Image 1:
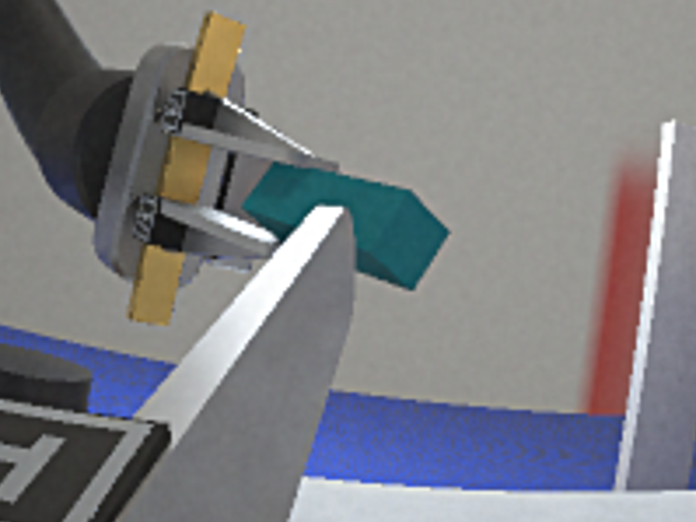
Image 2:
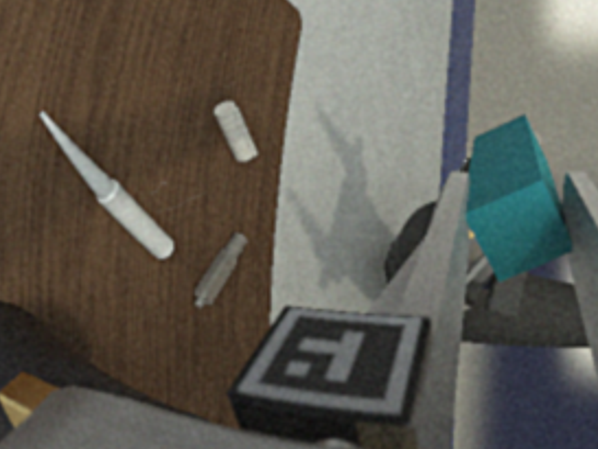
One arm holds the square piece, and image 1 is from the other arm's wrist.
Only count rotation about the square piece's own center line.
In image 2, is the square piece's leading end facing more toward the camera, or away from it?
Away
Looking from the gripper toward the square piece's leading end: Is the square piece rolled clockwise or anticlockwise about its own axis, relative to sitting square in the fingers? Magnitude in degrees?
25.2° anticlockwise
